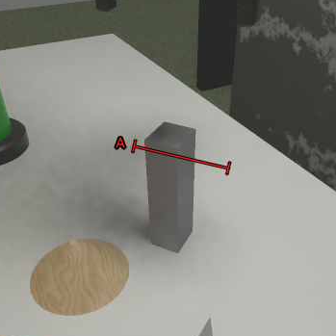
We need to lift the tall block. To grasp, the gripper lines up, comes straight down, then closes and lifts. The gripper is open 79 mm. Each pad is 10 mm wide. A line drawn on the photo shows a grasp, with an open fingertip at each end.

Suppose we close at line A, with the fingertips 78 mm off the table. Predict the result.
It's held firmly, and lifts cleanly.
